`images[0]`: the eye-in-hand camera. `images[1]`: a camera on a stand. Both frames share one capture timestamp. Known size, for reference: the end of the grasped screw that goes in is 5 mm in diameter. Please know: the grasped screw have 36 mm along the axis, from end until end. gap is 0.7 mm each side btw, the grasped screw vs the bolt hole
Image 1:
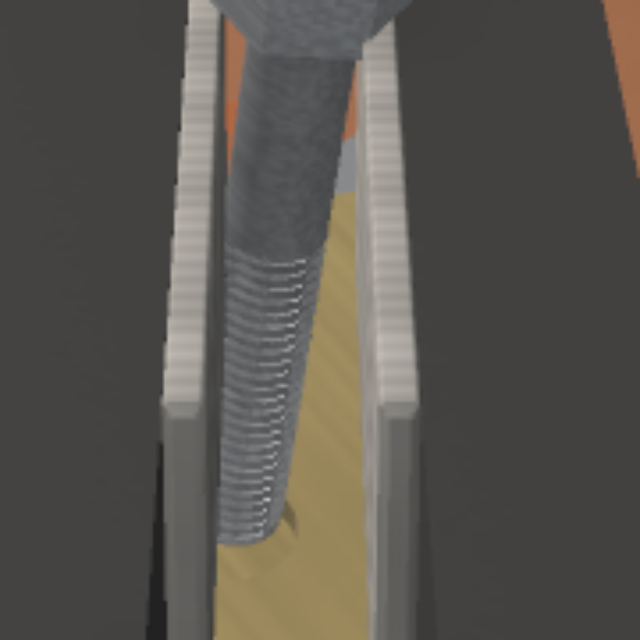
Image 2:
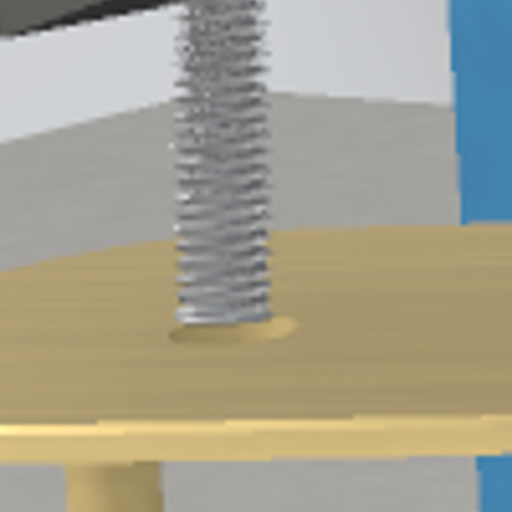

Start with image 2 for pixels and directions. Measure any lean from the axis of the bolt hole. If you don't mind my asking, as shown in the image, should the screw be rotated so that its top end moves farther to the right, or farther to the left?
Its top end should move 3.2° farther to the left.
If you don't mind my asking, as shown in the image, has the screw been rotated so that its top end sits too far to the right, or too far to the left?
Its top end sits 3.2° too far to the right.
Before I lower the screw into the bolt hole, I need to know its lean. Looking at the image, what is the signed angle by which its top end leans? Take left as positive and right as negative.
-3.2°
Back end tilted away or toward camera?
away
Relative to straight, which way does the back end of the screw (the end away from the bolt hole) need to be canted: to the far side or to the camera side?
Camera side
